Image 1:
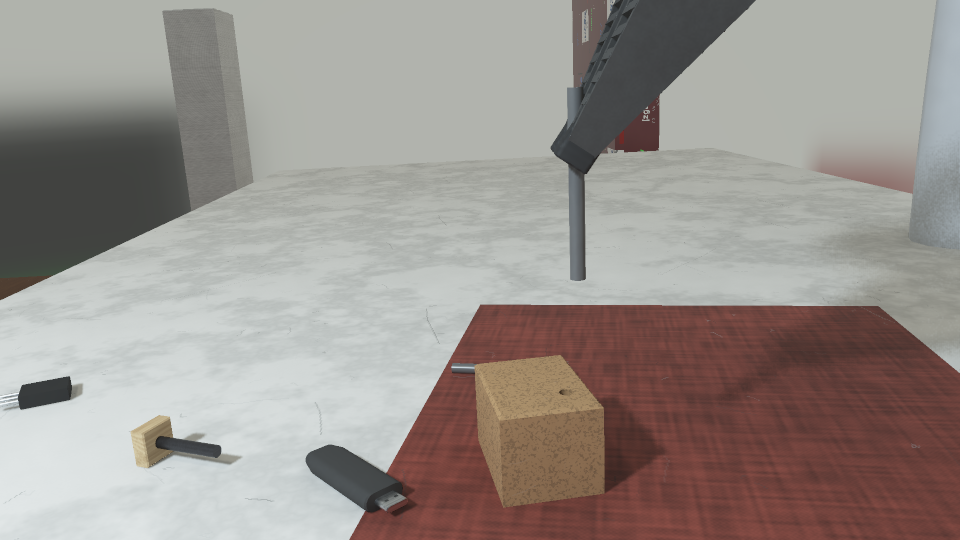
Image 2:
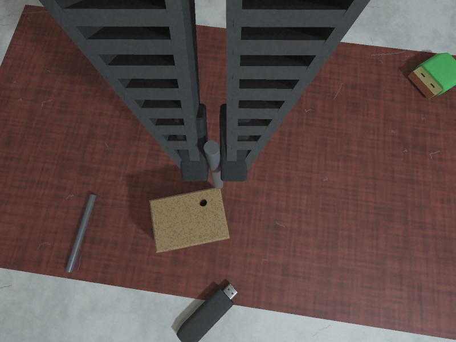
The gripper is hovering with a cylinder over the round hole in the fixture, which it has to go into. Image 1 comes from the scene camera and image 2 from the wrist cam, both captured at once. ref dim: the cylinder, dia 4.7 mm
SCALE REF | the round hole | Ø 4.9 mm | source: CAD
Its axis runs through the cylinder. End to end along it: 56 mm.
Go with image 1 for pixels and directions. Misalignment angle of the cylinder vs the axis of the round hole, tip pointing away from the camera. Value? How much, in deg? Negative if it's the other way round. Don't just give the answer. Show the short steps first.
If it were straight, the cylinder would be seen about 75° from end-on
It's seen about 75° from end-on
Its rear end leans 75 - 75 = 0°
Answer: 0

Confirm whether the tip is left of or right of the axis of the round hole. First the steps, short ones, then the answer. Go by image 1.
Tip at x=578, y=278, round hole at x=566, y=392
Gap along the axis ≈ 41.5 mm
Pushed straight in, it lands at x=579, y=406
Its miss has a component of 13.2 px right
Scale that way ≈ 3.15 px/mm
Offset = 13.2 / 3.15 = 4.2 mm
Answer: right

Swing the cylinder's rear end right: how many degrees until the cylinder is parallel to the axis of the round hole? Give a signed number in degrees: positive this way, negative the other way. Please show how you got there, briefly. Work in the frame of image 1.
Tip at x=578, y=278
50 mm back along its center line: x=575, y=107
If it were straight, that would be at x=575, y=107
The difference has a component of 0.1 px right
At about 3.58 px/mm, that's 0.1 / 3.58 = 0.0 mm
Its rear end leans asin(0.0 / 50) = 0° that way
Answer: 0

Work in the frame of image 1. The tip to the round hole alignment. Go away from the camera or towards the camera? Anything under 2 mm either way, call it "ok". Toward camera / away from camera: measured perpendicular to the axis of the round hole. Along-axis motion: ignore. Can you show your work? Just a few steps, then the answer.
Tip at x=578, y=278, round hole at x=566, y=392
Gap along the axis ≈ 41.5 mm
Pushed straight in, it lands at x=579, y=406
Its miss has a component of 14.6 px towards the camera
Scale that way ≈ 1.31 px/mm
Offset = 14.6 / 1.31 = 11.1 mm
Answer: away
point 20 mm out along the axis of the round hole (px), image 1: x=565, y=334
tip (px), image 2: x=218, y=184
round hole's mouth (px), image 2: x=203, y=202
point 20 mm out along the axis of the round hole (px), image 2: x=199, y=197
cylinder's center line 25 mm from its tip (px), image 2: x=216, y=172
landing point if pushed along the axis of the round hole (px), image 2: x=220, y=197

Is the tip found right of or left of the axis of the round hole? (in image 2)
right

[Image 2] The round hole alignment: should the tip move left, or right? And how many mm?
11.5 mm left
